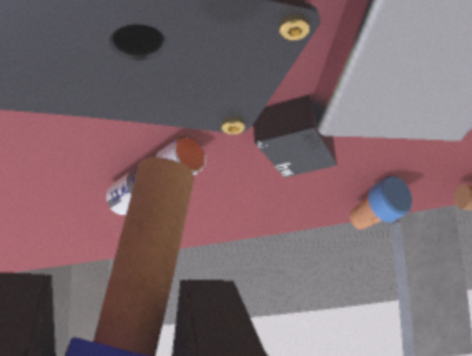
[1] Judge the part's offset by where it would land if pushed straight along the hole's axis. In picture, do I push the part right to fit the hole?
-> No

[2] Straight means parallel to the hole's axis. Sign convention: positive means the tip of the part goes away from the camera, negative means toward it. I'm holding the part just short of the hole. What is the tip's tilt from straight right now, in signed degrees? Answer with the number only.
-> 2

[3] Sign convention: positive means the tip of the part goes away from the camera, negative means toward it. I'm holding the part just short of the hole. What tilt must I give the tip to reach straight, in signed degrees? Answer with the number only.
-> -2

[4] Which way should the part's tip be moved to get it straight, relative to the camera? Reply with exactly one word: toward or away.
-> toward

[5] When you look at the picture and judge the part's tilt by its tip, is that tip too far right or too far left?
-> The tip is too far right.

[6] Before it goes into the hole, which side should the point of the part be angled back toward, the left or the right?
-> It should be angled back toward the left.
